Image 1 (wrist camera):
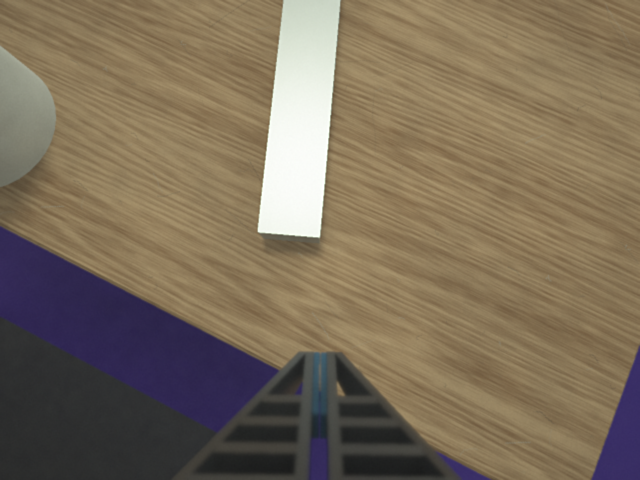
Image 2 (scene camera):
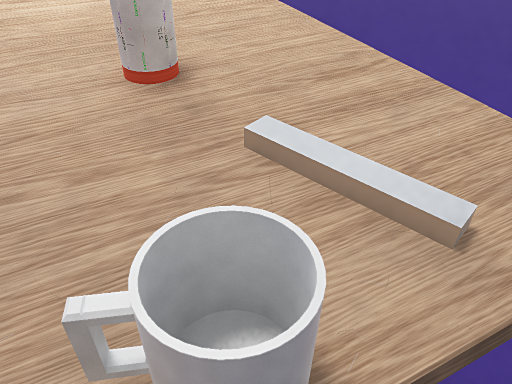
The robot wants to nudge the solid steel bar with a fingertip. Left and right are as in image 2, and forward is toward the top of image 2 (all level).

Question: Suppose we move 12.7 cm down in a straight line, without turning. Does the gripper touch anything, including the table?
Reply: Yes
